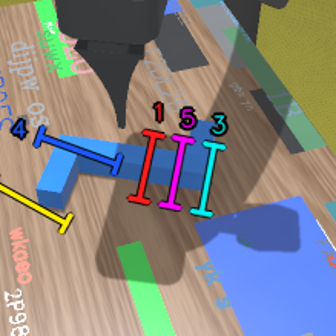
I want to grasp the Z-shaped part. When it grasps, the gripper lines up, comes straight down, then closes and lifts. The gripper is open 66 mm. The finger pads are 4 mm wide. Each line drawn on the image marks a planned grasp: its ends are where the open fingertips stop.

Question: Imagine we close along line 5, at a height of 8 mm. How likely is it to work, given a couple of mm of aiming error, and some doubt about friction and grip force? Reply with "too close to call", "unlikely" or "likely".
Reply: likely
